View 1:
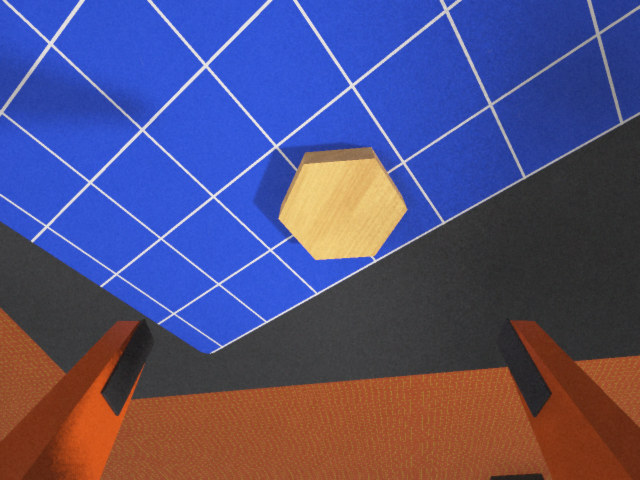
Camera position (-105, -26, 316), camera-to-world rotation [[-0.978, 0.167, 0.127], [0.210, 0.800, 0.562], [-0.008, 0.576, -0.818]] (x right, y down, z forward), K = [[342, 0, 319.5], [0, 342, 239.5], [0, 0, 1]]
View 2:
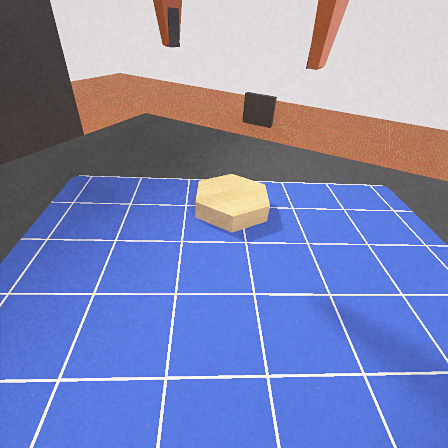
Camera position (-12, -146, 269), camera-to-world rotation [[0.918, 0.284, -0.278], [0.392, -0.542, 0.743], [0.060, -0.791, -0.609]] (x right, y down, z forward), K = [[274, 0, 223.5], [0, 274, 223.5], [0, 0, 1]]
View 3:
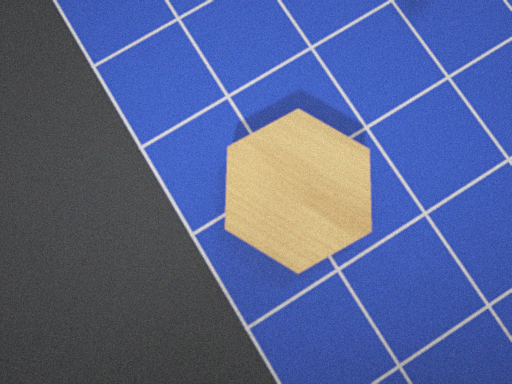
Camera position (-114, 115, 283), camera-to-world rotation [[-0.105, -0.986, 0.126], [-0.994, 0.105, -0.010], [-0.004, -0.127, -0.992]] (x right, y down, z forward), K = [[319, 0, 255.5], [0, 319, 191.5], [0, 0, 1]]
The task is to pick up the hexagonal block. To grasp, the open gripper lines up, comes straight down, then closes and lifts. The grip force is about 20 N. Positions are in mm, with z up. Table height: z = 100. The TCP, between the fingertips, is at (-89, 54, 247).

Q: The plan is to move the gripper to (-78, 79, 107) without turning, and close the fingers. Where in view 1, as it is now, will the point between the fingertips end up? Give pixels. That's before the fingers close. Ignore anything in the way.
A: (315, 193)

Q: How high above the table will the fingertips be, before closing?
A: 7 mm

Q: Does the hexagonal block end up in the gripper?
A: No.

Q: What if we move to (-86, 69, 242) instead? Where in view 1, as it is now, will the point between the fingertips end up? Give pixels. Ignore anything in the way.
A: (323, 349)

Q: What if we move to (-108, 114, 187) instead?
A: (380, 310)

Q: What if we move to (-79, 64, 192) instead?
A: (306, 251)

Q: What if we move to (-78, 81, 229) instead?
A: (310, 342)

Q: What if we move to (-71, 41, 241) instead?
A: (258, 292)

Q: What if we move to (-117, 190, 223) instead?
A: (419, 444)

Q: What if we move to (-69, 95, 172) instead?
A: (303, 277)

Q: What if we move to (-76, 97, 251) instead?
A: (314, 418)
